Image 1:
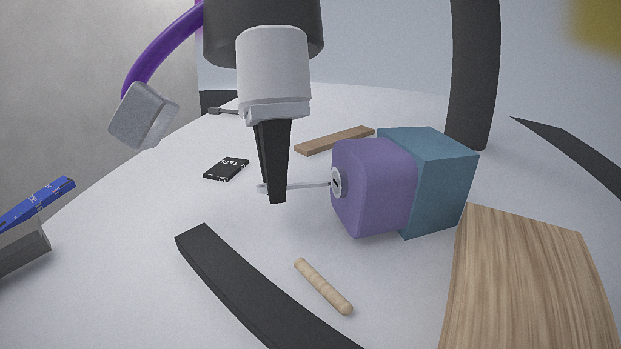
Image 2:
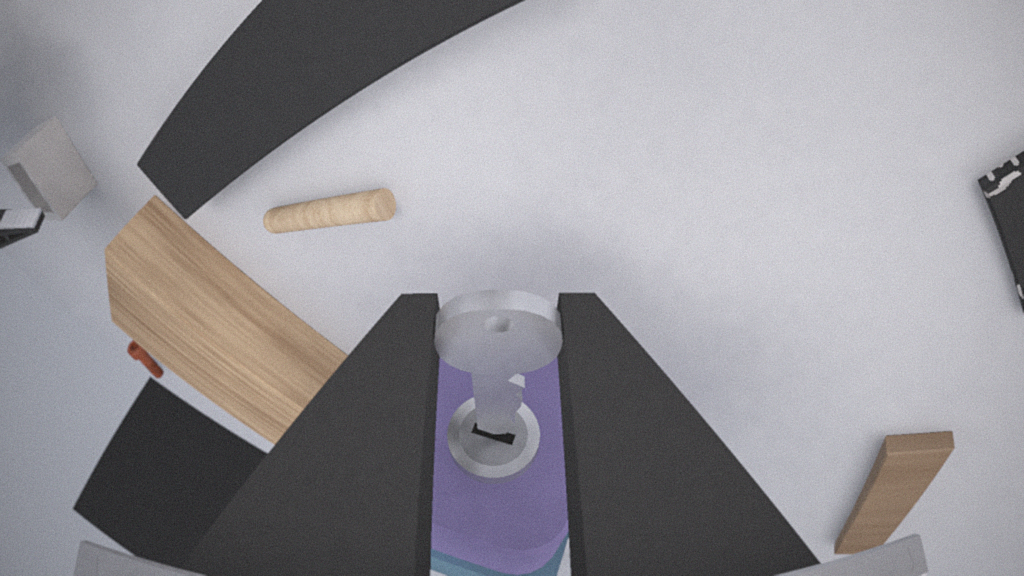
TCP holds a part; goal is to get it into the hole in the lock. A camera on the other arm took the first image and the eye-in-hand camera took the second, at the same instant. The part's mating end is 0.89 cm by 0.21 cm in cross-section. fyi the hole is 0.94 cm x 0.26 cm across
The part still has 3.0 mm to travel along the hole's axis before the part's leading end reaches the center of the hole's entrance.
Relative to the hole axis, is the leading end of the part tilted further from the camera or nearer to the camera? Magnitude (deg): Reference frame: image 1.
1° further
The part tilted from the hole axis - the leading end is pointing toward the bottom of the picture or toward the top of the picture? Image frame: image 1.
Down
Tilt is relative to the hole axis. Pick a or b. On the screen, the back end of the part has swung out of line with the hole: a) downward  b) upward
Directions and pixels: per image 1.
b
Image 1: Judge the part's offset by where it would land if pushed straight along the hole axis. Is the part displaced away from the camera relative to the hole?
Yes
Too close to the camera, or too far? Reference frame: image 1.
Too far.
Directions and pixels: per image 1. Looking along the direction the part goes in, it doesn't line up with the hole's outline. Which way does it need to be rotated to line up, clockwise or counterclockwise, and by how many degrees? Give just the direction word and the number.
clockwise 19
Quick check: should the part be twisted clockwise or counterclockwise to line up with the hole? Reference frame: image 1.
clockwise
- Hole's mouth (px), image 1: (335, 182)
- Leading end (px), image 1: (330, 182)
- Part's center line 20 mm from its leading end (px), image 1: (299, 185)
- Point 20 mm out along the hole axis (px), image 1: (304, 186)
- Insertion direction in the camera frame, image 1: [0.96, -0.11, 0.24]
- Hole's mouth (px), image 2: (493, 433)
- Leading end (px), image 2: (499, 429)
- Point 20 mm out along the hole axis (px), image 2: (492, 391)
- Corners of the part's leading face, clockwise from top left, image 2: (493, 424), (505, 424), (506, 433), (493, 433)
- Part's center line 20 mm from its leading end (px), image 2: (499, 387)
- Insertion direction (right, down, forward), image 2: [-0.02, 0.63, 0.78]
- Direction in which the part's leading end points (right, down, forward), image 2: [-0.01, 0.60, 0.80]
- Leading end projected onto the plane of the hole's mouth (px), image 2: (499, 434)
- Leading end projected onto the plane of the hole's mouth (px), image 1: (334, 182)
